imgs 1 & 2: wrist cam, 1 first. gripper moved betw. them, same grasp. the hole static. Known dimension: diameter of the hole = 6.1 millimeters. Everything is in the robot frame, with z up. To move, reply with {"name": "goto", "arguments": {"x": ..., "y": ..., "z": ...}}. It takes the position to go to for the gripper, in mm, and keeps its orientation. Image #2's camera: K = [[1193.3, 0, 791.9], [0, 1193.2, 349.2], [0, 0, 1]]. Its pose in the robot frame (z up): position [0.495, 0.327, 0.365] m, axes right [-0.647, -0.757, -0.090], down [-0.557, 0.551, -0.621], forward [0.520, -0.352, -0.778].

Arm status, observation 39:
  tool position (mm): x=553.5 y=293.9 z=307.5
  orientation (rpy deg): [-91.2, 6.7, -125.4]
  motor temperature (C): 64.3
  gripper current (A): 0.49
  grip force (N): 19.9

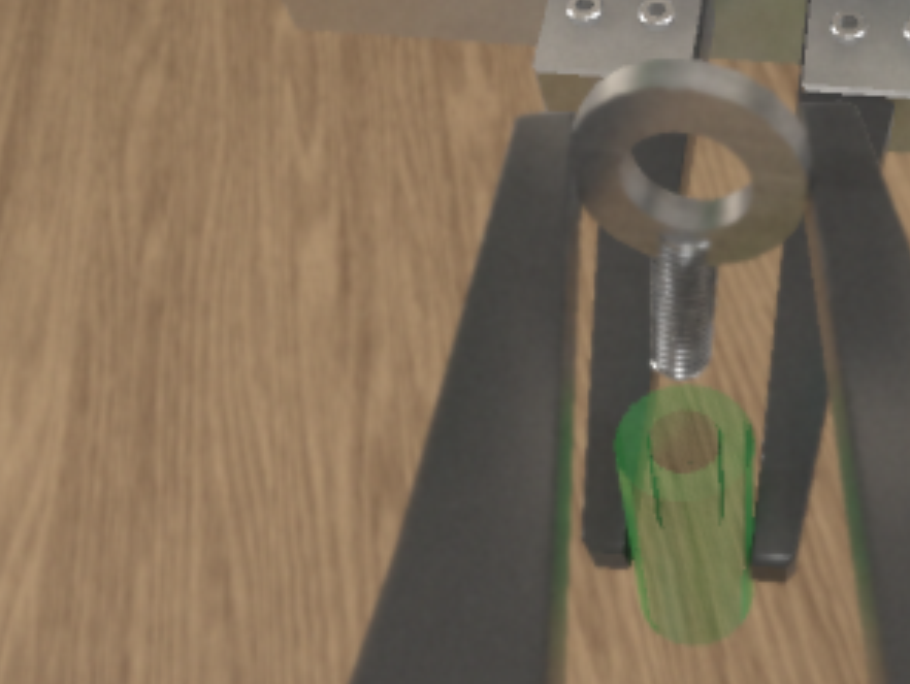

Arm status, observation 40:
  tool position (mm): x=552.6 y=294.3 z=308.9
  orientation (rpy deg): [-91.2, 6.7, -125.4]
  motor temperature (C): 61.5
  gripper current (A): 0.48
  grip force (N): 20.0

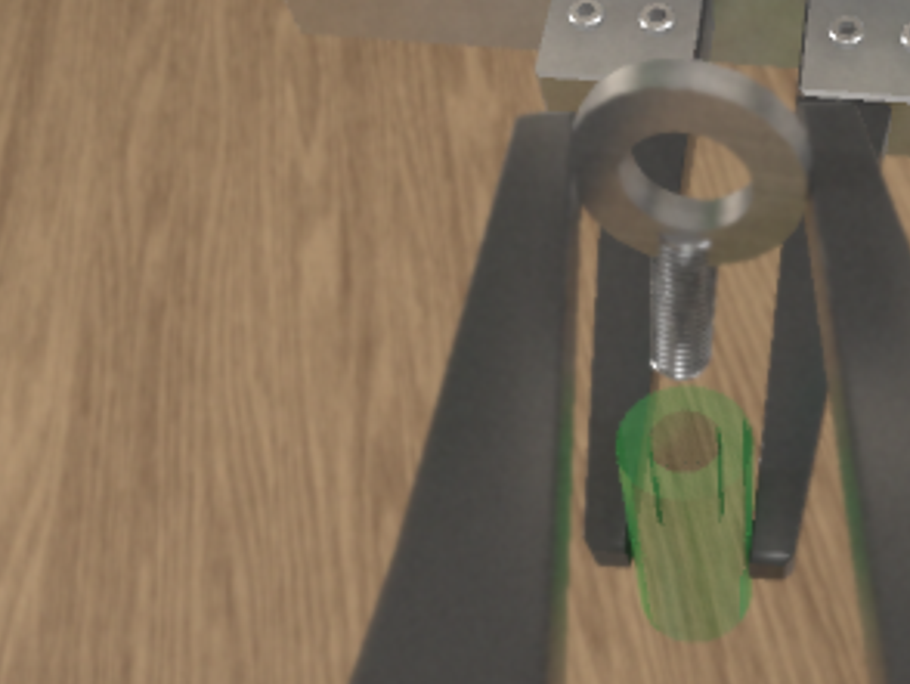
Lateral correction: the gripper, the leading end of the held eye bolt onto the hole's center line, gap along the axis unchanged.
{"name": "goto", "arguments": {"x": 549.1, "y": 296.8, "z": 308.8}}

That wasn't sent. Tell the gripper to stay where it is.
{"name": "goto", "arguments": {"x": 552.6, "y": 294.3, "z": 308.9}}
